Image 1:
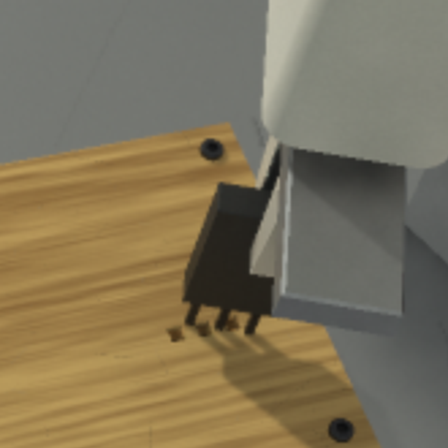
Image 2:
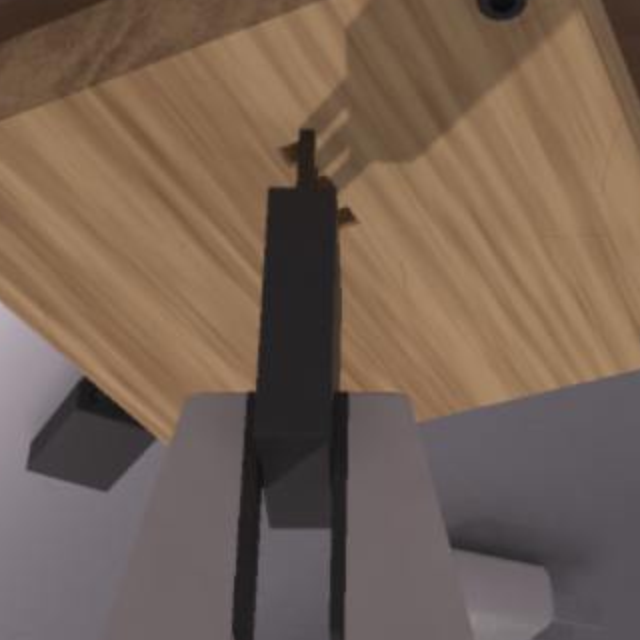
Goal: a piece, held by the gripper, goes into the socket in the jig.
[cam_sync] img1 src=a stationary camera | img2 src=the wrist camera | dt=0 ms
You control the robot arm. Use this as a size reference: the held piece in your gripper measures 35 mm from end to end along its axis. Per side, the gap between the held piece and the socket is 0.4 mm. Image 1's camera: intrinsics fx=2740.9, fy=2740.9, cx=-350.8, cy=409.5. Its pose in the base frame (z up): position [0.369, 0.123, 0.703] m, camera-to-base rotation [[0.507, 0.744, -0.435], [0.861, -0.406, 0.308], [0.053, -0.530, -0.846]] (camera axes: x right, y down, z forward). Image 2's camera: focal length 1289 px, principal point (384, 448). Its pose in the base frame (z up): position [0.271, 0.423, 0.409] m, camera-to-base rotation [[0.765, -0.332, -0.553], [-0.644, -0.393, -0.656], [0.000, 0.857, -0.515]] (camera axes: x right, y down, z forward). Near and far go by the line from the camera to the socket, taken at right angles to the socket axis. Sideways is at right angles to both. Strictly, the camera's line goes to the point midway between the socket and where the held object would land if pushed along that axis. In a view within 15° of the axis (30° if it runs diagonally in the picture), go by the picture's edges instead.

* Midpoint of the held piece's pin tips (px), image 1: (218, 326)
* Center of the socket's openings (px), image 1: (204, 328)
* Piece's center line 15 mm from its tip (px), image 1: (239, 276)
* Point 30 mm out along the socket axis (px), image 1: (246, 225)
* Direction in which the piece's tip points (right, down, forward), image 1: [-0.05, 0.53, 0.85]
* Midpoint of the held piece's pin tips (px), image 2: (310, 172)
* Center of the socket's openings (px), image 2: (320, 187)
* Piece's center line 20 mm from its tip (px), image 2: (303, 339)
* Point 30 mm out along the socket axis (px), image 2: (311, 446)
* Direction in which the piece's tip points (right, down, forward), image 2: [0.00, -0.86, 0.51]
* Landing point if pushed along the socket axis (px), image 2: (310, 171)
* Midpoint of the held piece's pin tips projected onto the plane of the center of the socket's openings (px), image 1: (218, 327)
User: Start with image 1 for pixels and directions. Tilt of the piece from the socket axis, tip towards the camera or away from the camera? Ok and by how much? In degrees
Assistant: 0 deg
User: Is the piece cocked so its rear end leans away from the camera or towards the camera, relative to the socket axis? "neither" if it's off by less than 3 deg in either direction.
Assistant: neither
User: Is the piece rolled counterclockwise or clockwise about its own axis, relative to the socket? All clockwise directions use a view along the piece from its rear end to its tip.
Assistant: Clockwise
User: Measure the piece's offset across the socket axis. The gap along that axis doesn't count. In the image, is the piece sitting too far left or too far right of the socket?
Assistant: Right
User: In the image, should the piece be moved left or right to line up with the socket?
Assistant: Left
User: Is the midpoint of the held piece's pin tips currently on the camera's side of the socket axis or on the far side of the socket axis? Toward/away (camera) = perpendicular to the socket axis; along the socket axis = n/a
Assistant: Far side
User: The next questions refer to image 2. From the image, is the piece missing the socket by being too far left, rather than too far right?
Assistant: Yes
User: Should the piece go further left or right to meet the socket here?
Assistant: right
